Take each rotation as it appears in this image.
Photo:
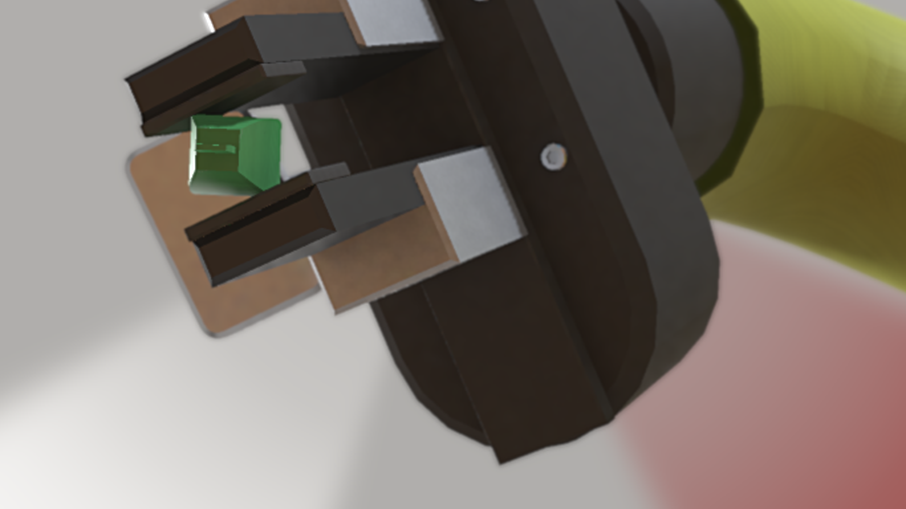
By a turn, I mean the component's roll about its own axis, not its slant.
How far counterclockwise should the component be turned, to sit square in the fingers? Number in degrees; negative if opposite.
26
